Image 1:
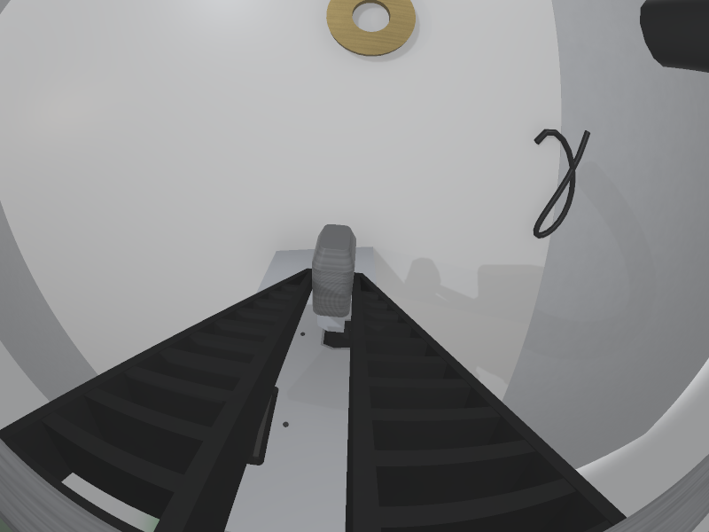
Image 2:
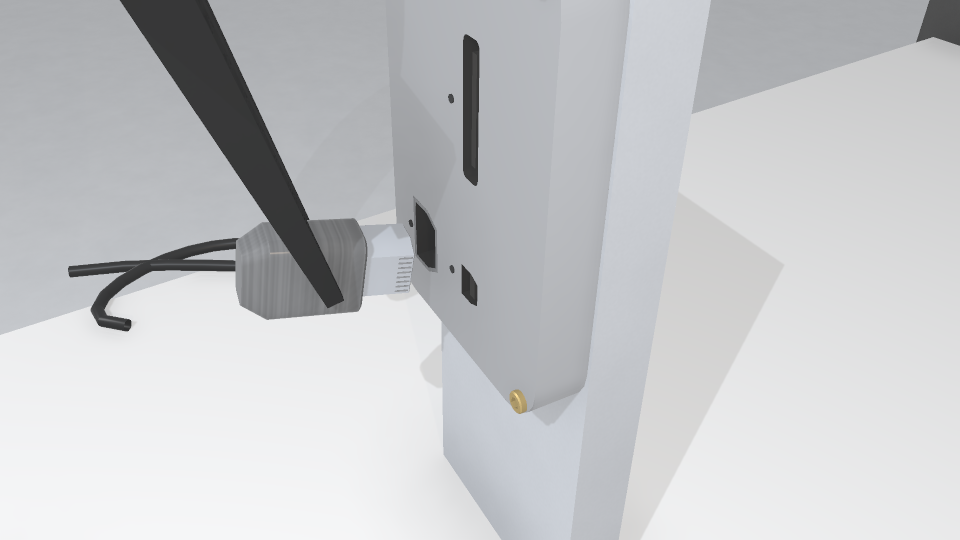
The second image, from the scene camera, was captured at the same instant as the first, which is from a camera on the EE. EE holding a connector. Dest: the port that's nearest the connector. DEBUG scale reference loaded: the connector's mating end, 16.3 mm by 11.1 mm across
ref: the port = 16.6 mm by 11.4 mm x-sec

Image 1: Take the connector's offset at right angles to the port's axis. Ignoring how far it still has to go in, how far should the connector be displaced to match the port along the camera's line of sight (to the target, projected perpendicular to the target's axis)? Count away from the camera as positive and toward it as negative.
-4 mm

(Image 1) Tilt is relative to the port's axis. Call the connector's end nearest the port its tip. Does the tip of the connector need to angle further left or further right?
Further right

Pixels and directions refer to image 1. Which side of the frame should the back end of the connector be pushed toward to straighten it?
Left

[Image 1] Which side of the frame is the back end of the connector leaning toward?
Right

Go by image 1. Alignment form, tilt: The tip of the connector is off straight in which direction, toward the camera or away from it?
The tip is off straight by 10° away from the camera.

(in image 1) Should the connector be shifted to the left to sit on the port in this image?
No
